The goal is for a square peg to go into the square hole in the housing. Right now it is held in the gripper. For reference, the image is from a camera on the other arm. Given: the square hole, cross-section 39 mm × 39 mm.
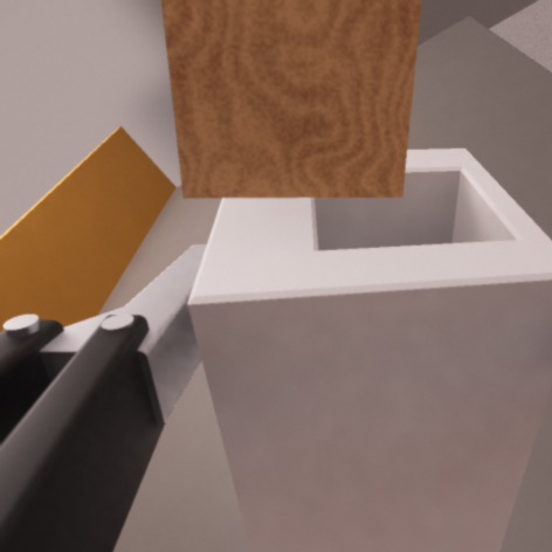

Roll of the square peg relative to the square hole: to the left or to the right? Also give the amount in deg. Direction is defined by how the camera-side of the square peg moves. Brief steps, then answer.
Across its leading end, its midline runs from (192, 171) to (376, 173)
Matched to the square hole, that would run from (194, 168) to (378, 175)
So it's rolled about 7° to the right
Final answer: 7° right
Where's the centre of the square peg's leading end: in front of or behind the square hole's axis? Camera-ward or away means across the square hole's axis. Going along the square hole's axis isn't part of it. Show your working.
Leading end at (289, 172), square hole at (402, 200)
Gap along the axis ≈ 7.4 mm
Pushed straight in, it lands at (292, 204)
Its miss has a component of 2.9 px toward the viewer
Scale that way ≈ 1.88 px/mm
Offset = 2.9 / 1.88 = 1.5 mm
Final answer: In front
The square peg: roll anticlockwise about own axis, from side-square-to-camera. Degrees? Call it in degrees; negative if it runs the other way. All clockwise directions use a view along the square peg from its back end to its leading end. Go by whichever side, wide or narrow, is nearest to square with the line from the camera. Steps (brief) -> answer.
Across its leading end, its midline runs from (192, 171) to (376, 173)
Square to the camera, that would run from (193, 169) to (378, 174)
So it's rolled about 5° anticlockwise
Final answer: +5
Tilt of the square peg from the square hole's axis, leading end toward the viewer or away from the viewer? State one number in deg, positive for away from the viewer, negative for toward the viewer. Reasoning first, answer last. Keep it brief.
If it were straight, the square peg would be seen about 69° from end-on
It's seen about 77° from end-on
Its back end leans 77 - 69 = 8° away from the viewer, so its leading end points toward the viewer
Final answer: -8
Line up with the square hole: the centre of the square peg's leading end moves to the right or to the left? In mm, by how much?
24.3 mm right
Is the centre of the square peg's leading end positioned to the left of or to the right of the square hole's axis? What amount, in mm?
24.3 mm left
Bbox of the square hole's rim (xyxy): [312, 167, 518, 248]
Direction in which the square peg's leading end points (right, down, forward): [-0.07, 0.90, 0.42]
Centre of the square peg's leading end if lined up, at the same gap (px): (404, 169)
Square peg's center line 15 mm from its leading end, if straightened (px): (282, 97)
